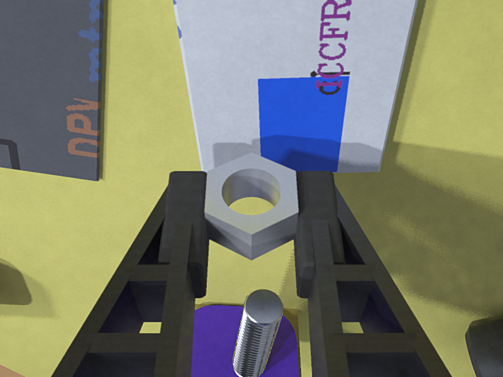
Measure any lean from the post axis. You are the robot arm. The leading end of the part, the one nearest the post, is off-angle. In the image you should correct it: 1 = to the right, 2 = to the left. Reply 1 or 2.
2
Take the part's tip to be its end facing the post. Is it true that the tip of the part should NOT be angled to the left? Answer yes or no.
no
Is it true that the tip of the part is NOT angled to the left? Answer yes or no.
yes
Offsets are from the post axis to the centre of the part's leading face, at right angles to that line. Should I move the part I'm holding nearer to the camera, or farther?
I should move it farther.
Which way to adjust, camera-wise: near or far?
Far.
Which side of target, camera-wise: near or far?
Near.
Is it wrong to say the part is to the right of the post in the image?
Yes
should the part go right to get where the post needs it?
yes
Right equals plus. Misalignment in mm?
-7 mm
